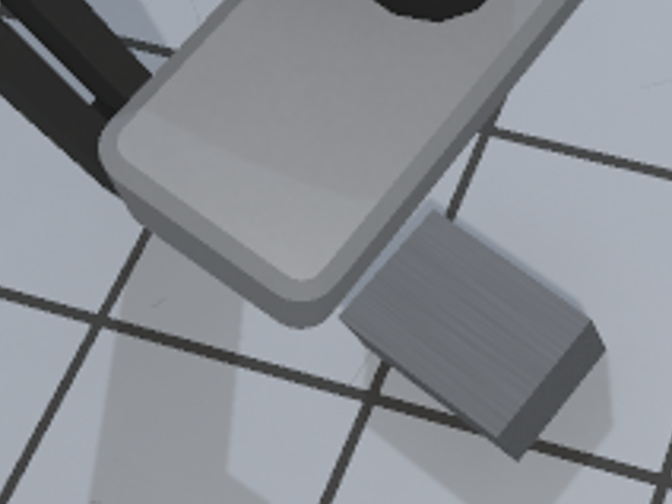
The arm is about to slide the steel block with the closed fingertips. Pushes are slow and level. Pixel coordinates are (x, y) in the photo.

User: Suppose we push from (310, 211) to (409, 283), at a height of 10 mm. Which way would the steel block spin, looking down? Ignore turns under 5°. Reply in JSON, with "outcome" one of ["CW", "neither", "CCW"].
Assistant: {"outcome": "neither"}

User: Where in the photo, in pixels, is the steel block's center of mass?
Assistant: (475, 333)
